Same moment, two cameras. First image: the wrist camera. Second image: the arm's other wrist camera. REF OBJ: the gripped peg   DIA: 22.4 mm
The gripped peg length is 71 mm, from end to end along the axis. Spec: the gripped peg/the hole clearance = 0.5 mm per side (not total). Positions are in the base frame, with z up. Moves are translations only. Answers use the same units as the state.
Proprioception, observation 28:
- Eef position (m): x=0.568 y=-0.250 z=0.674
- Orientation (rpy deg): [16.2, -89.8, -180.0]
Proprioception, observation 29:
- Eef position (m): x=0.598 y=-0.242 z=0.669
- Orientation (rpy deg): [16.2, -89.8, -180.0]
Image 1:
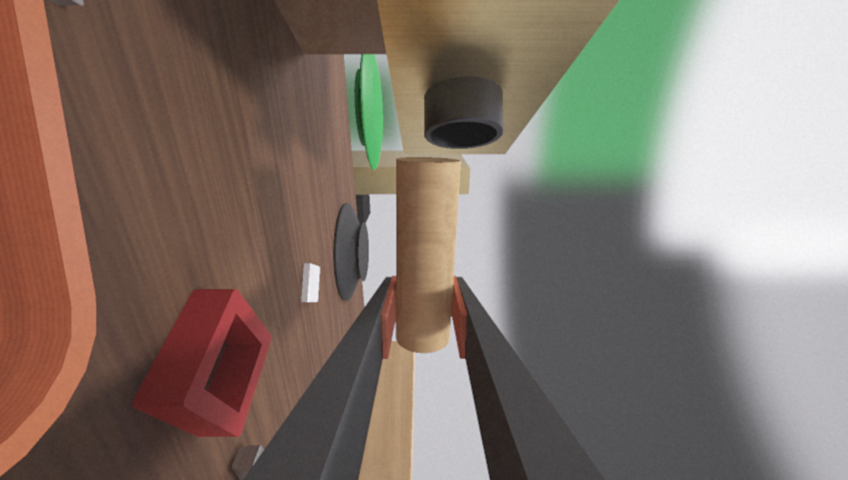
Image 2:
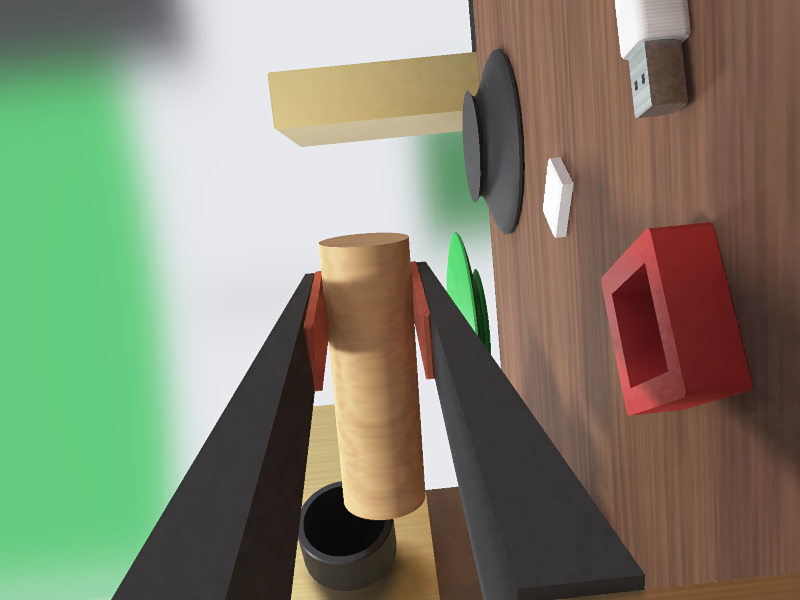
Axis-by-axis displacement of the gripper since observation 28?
x=0.030 y=0.008 z=-0.005
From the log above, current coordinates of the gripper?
x=0.598 y=-0.242 z=0.669
